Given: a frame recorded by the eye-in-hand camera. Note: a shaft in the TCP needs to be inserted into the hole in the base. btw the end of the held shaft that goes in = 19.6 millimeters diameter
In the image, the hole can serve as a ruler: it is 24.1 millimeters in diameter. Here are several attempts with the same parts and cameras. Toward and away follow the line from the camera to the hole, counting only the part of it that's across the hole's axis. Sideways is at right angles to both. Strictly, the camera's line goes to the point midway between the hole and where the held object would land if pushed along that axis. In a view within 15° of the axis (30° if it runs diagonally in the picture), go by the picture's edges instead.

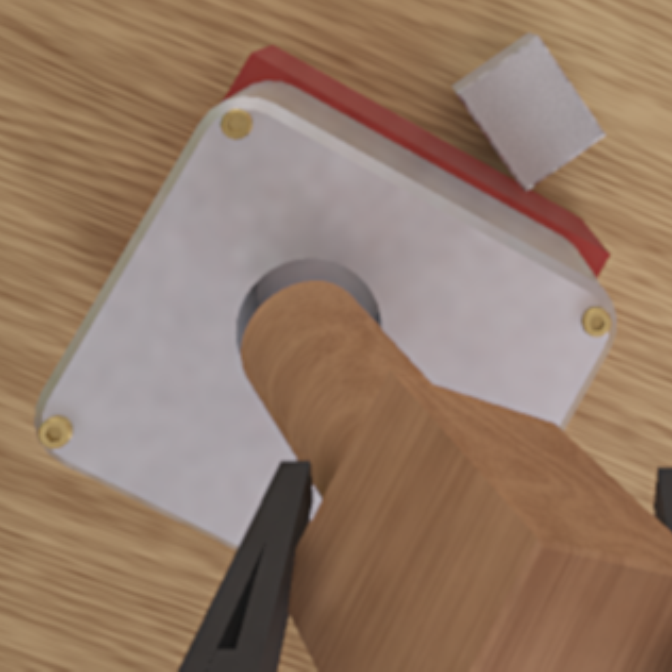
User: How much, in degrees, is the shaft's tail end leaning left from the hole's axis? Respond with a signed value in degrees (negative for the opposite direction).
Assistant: -27

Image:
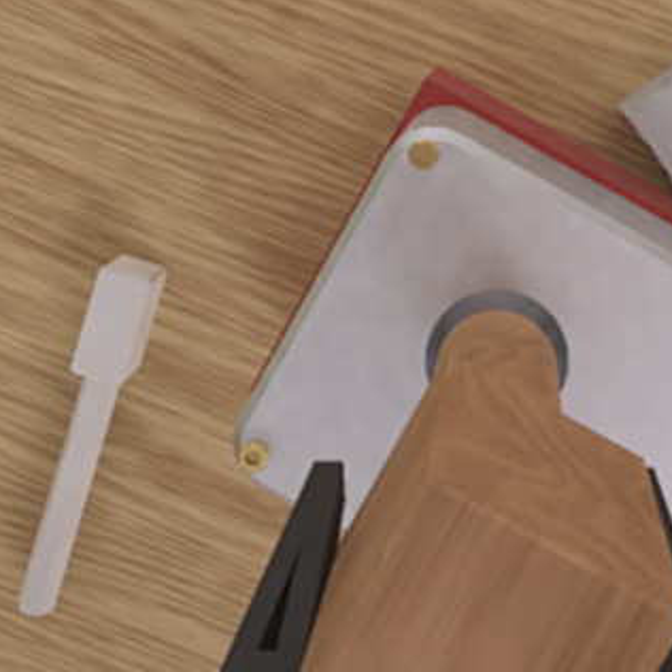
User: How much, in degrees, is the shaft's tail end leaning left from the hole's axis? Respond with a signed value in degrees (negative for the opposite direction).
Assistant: 0

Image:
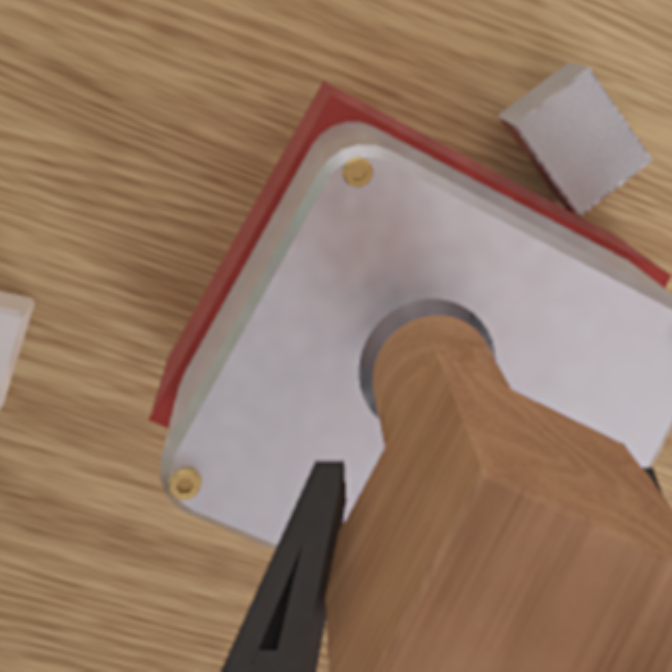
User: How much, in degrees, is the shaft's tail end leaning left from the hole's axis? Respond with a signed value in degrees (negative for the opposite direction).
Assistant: 1

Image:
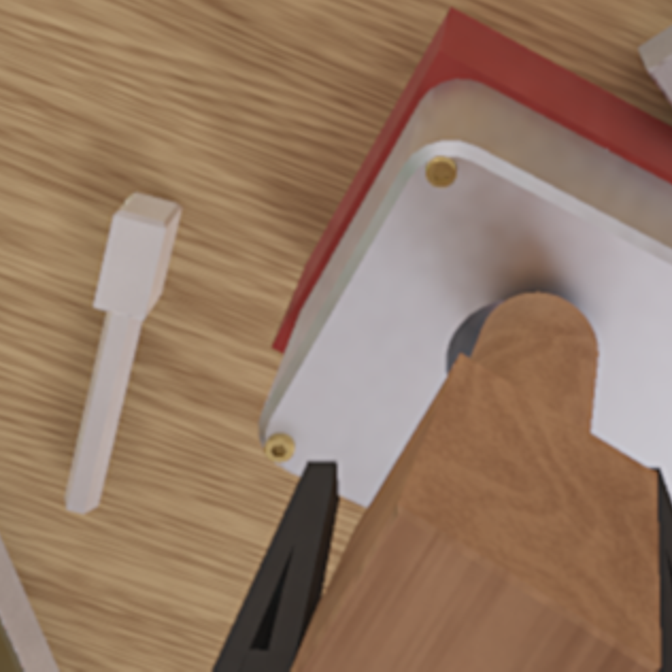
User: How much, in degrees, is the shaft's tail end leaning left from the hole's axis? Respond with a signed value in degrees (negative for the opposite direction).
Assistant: 7

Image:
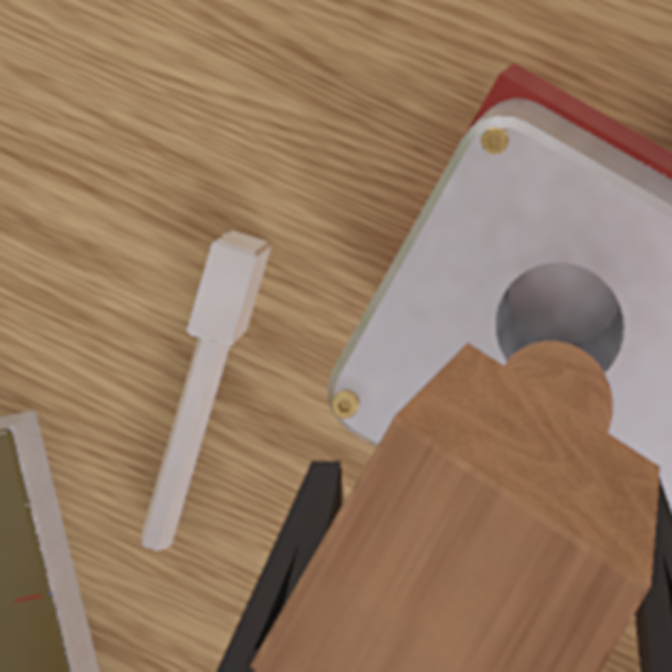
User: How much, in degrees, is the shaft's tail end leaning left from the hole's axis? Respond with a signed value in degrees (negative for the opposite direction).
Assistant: 5

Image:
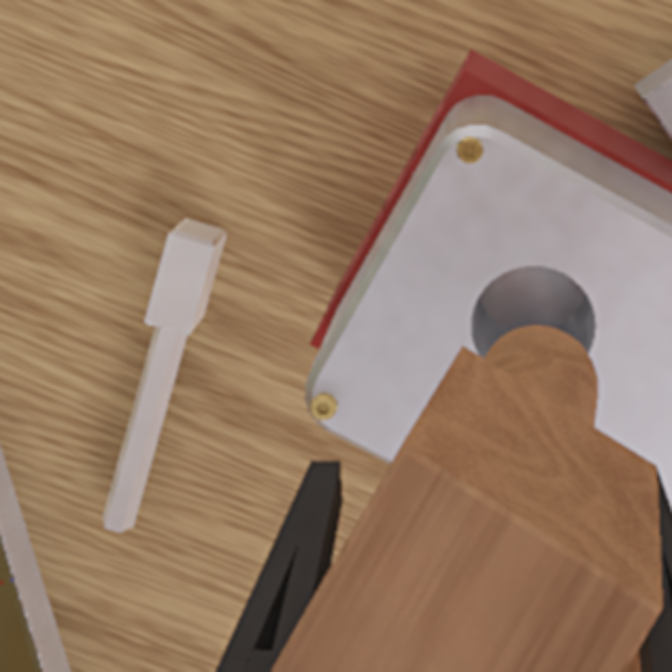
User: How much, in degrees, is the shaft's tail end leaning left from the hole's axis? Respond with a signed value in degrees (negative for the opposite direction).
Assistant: 7

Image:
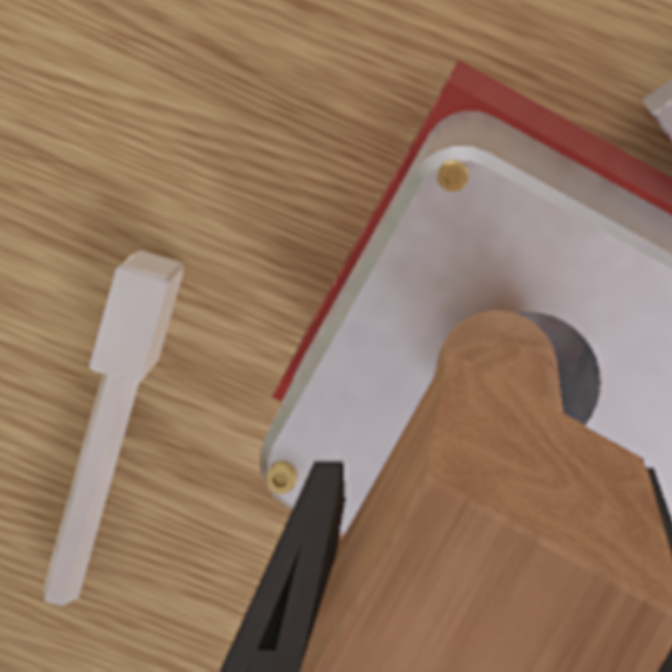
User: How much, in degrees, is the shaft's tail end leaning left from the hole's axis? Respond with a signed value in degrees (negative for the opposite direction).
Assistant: 0

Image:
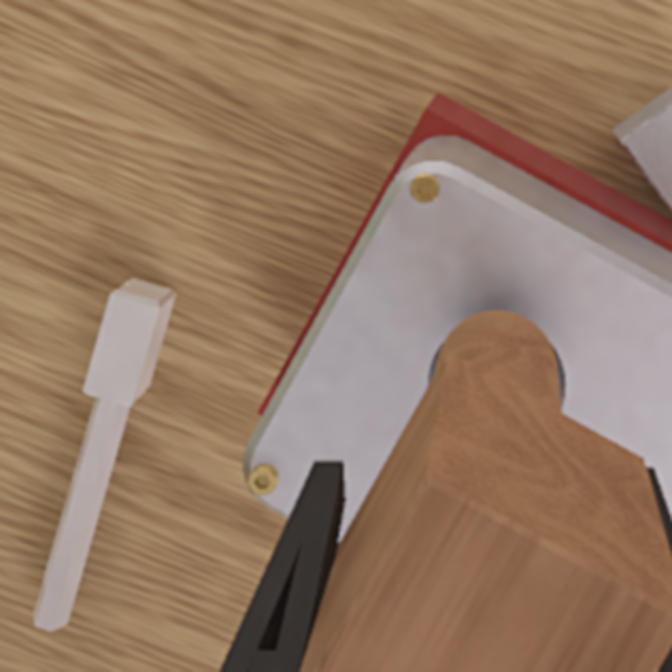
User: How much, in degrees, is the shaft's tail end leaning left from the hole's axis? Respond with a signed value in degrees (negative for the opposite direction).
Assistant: 0
